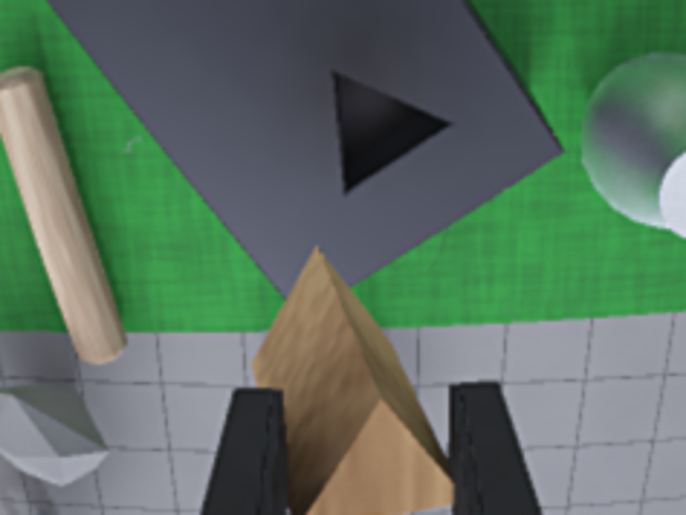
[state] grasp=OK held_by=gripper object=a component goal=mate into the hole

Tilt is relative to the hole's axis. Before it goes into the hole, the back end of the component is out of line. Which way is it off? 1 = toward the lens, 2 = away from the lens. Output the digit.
2

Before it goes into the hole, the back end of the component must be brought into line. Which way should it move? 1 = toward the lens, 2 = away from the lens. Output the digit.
1

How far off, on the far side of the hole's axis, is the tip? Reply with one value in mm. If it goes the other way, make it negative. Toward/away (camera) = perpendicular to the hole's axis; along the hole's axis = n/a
14.3

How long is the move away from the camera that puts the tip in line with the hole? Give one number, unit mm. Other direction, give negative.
-14.3

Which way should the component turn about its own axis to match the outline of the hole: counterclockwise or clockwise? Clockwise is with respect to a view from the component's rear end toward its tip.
Counterclockwise

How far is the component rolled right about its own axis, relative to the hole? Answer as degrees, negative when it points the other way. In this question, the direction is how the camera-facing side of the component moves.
33

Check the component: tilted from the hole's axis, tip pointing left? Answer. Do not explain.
Yes

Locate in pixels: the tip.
[320, 319]

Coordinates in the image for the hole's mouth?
[377, 131]

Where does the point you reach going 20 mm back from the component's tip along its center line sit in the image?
[350, 398]

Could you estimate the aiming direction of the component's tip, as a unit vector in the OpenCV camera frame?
[-0.22, -0.34, 0.92]

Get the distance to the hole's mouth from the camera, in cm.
18.5 cm

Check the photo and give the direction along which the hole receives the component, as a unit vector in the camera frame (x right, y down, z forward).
[0.01, -0.30, 0.95]

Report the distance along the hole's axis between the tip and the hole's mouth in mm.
42.7 mm

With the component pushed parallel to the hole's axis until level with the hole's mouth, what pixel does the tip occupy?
[325, 203]

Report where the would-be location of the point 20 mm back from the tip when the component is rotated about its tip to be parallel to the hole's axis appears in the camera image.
[316, 395]

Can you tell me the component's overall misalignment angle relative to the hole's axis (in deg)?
13
